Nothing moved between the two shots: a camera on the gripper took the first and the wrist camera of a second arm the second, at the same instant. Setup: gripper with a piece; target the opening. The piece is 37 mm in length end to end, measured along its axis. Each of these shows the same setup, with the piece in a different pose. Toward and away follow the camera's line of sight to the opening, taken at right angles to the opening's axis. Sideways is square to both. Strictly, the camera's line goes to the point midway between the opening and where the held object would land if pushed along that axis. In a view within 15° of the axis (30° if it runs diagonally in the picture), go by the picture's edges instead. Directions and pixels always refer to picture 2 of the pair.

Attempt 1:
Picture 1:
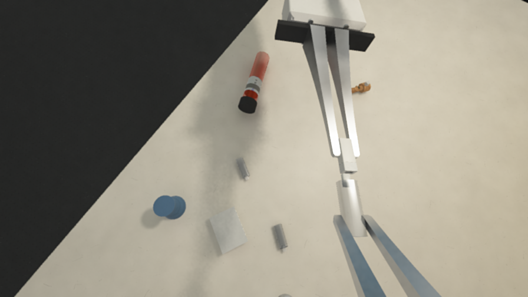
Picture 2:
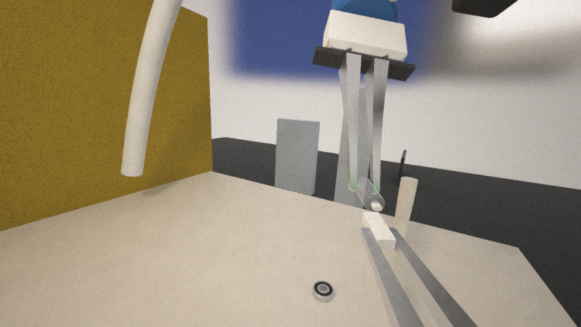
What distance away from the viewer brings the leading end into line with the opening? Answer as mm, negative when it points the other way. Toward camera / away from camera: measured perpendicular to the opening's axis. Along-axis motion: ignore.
0.4
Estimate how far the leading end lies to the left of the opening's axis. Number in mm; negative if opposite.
-6.4
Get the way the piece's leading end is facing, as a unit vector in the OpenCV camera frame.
[0.00, 0.36, -0.93]

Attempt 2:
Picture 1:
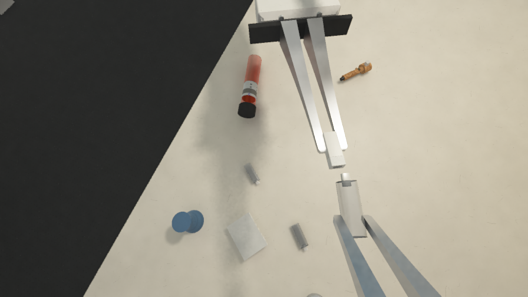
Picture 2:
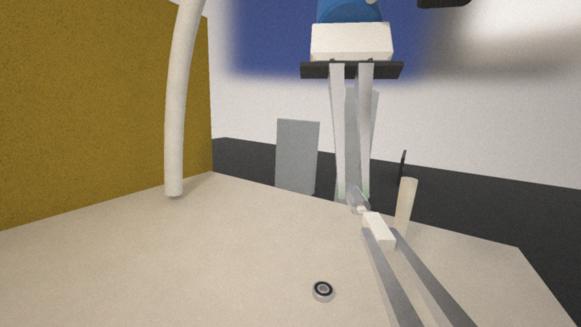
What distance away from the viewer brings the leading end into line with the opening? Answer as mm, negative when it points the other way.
2.2
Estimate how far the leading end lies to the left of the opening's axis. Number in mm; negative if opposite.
2.2
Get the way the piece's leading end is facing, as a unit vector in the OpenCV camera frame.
[-0.06, 0.22, -0.97]

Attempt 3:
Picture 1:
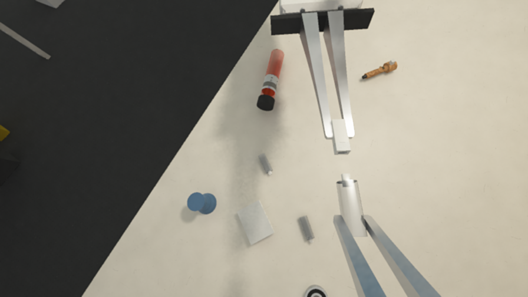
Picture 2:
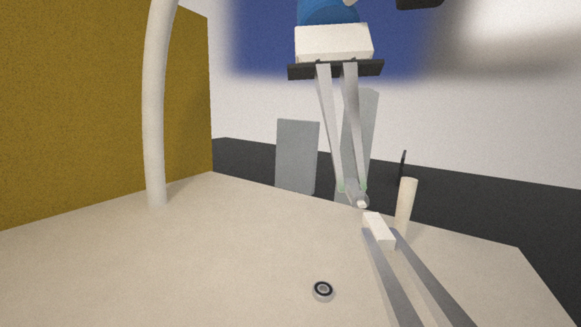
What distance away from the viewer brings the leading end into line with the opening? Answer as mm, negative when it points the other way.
-1.2
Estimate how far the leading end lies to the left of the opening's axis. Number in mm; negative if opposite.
0.7
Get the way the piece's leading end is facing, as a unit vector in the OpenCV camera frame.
[0.00, 0.34, -0.94]
